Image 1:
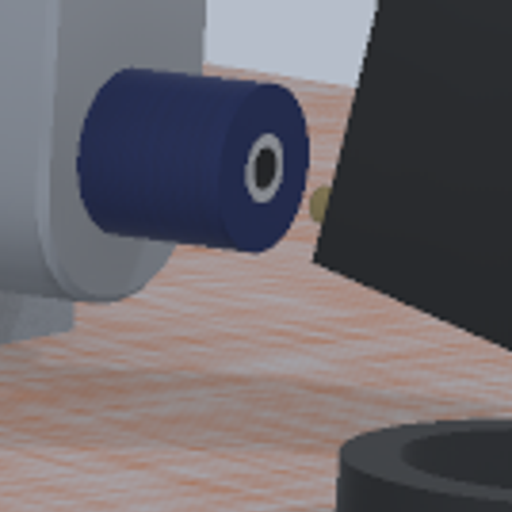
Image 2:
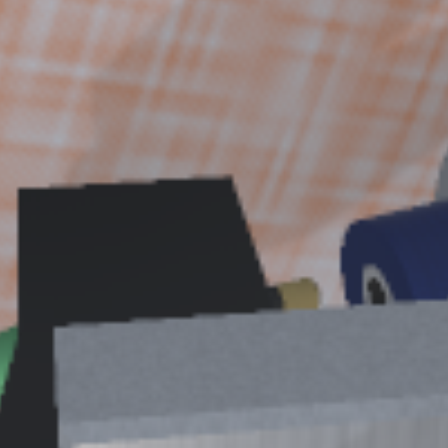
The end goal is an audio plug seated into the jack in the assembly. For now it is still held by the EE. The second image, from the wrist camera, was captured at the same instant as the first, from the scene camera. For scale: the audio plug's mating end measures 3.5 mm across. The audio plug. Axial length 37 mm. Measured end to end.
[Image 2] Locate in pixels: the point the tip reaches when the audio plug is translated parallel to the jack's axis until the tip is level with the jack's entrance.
x=364, y=280

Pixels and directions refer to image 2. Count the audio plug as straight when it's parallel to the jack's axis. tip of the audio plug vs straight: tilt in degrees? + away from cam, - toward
-2.2°

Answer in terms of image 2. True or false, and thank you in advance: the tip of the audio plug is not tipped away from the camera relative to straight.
True

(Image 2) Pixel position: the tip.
x=316, y=293

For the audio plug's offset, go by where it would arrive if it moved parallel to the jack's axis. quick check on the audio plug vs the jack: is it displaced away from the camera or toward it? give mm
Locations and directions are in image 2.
away from the camera, 2.0 mm

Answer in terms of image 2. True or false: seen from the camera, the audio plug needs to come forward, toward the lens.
True

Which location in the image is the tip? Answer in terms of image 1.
x=315, y=203

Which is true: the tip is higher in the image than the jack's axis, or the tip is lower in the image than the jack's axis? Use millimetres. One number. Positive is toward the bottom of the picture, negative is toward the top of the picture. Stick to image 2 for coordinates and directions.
-1.8

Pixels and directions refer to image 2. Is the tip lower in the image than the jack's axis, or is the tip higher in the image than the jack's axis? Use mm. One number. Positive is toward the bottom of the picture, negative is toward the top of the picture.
-1.8

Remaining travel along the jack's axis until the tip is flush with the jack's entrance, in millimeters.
5.6 mm

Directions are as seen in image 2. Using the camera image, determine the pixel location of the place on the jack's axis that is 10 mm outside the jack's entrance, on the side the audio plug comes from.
x=288, y=319

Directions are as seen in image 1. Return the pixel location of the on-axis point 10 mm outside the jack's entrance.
x=360, y=179

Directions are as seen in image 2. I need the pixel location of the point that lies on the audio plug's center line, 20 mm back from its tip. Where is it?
x=128, y=339

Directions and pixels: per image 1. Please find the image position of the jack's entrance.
x=264, y=168

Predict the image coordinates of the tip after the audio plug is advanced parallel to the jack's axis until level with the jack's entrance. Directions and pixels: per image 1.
x=262, y=197

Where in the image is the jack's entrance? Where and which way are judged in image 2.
x=377, y=296

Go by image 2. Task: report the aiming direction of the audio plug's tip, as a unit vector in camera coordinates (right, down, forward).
[0.95, -0.15, 0.27]

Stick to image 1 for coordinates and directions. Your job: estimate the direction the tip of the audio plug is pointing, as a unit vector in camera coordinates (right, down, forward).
[-0.92, -0.11, 0.36]
